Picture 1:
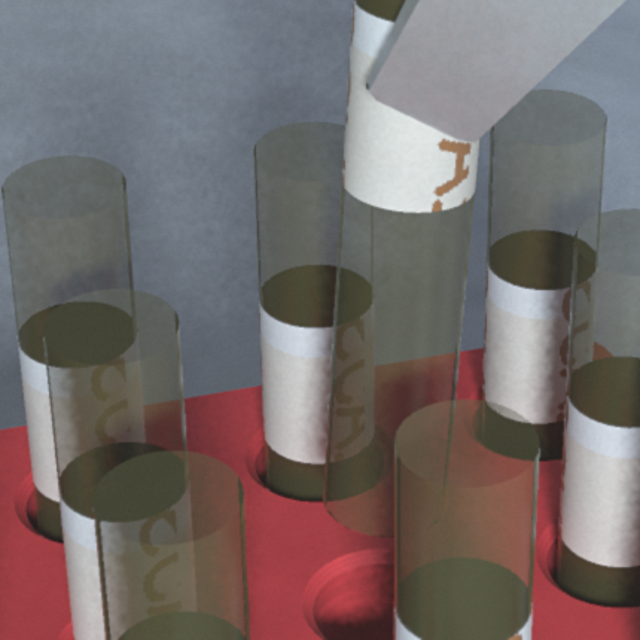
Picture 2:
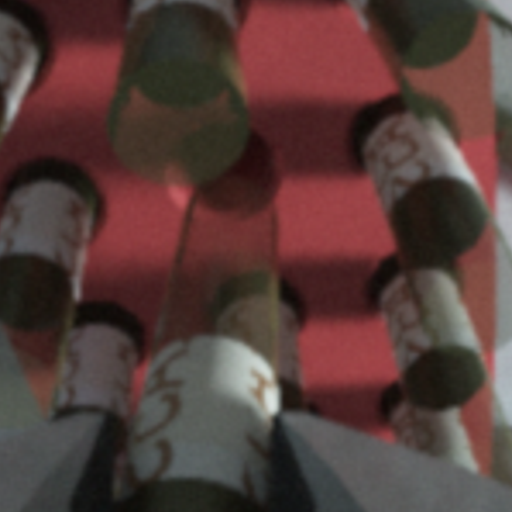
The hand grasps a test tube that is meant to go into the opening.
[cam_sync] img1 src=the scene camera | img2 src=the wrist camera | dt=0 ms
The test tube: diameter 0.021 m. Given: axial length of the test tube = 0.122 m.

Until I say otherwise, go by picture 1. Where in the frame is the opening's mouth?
[383, 601]

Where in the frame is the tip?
[384, 506]

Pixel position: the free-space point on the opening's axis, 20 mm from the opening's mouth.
[383, 512]

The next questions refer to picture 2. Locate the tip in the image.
[231, 218]

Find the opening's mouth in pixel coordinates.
[224, 172]

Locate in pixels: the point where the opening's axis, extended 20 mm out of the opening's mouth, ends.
[226, 213]

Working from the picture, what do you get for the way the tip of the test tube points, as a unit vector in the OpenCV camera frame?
[0.09, -0.63, 0.77]

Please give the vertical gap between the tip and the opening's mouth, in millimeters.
22

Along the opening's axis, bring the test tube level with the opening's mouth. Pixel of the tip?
[228, 171]

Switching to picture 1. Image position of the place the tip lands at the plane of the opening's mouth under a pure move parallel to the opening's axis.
[384, 604]

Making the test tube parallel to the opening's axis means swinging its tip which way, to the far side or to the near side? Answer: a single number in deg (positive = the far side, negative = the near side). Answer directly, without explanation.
5

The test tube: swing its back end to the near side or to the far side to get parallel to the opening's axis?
Near side

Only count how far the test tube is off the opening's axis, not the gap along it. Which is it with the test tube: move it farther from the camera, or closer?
Move it farther from the camera, 1 mm.

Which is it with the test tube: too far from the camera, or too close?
Too close to the camera, 1 mm.

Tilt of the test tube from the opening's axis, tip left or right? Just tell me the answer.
Left

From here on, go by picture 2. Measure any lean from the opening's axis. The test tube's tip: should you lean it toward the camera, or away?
toward

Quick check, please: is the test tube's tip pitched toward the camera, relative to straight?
No

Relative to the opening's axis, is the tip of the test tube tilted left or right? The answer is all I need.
Right

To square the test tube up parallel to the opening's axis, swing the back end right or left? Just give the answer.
Right
